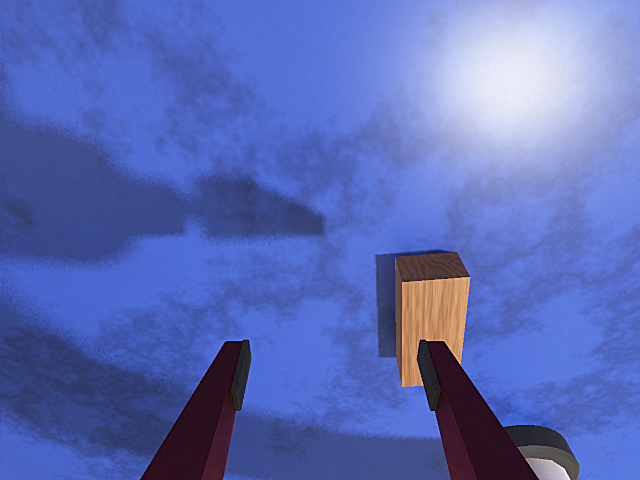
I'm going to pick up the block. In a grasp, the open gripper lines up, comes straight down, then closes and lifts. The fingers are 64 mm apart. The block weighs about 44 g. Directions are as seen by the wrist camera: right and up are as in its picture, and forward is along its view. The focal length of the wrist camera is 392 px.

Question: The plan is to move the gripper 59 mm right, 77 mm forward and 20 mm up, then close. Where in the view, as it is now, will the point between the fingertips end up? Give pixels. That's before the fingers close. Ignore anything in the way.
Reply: [430, 278]

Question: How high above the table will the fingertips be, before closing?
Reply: 8 mm

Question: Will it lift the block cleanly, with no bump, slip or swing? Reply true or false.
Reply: true
